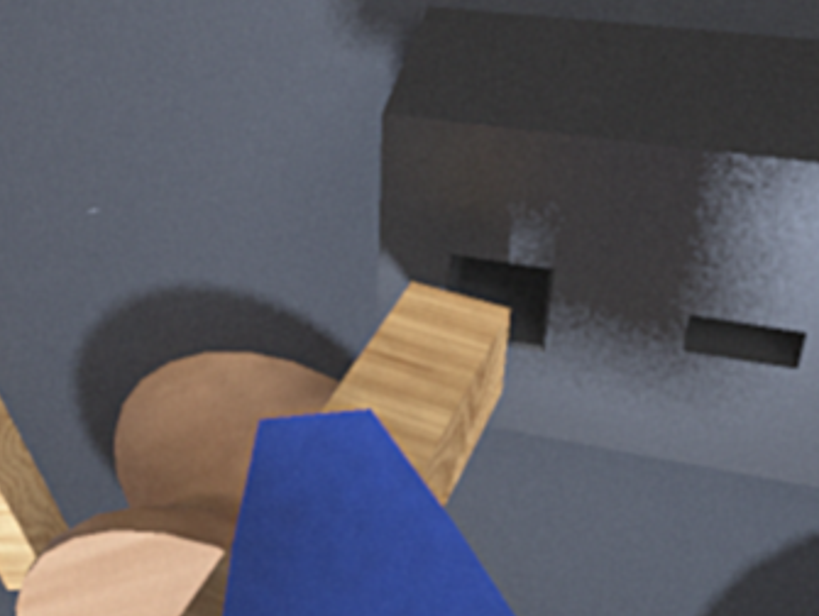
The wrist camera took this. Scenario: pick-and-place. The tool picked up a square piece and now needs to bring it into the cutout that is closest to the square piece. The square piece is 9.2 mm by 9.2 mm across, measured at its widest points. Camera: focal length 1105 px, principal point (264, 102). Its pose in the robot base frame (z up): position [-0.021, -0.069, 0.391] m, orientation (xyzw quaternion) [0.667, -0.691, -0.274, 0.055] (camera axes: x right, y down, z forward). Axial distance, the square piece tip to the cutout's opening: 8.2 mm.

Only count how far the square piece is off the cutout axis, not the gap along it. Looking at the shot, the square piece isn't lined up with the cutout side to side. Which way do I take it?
Right
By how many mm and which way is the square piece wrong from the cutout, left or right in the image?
3 mm left
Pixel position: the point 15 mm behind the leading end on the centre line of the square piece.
(397, 437)
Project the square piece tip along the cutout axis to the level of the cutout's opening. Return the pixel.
(469, 282)
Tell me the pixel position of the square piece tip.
(457, 334)
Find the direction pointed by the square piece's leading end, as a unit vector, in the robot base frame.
[-0.04, -0.19, -0.98]
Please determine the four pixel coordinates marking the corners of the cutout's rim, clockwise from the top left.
(450, 256), (549, 271), (541, 349), (445, 333)
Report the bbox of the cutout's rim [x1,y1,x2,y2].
[445, 256, 549, 349]
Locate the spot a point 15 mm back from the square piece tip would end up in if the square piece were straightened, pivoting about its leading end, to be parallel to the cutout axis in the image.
(431, 450)
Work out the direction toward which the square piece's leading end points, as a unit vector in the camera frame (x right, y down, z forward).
[0.47, -0.40, 0.79]
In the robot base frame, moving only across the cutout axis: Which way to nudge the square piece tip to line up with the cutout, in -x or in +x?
-x
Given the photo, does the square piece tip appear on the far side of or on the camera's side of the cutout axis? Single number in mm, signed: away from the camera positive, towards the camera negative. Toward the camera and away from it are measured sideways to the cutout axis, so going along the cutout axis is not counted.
-2
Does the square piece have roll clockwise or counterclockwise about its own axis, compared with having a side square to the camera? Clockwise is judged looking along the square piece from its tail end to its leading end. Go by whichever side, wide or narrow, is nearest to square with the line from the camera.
Counterclockwise
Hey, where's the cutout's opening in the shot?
(496, 303)
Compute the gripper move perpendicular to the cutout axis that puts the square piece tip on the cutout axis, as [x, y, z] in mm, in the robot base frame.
[-2.3, -2.5, 0.0]
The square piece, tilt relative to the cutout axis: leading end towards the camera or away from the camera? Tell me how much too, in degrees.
Away, 1°
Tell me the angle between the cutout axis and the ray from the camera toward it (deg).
38°
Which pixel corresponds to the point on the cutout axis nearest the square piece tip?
(486, 356)
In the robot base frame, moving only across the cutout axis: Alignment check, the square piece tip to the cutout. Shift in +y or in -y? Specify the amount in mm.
-y, 3 mm
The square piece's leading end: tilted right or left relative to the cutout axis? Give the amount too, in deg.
Right, 11°
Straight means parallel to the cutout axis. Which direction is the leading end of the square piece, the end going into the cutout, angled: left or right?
right
